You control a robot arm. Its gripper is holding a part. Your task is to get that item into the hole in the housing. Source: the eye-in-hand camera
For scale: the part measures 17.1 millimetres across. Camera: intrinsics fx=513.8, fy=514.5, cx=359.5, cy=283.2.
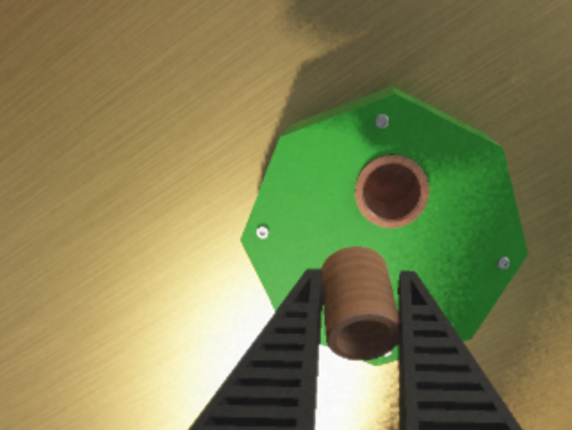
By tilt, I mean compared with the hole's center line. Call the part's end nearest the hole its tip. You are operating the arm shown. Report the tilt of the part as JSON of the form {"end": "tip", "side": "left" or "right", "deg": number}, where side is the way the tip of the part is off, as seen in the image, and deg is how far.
{"end": "tip", "side": "left", "deg": 6}

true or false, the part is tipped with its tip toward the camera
true

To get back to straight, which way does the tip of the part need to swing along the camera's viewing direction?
Away from the camera

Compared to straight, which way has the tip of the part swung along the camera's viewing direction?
Toward the camera

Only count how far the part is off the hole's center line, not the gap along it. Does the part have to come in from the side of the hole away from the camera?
Yes

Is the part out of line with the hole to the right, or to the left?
left

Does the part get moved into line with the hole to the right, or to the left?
right

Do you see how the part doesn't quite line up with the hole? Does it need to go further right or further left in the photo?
It needs to go further right.
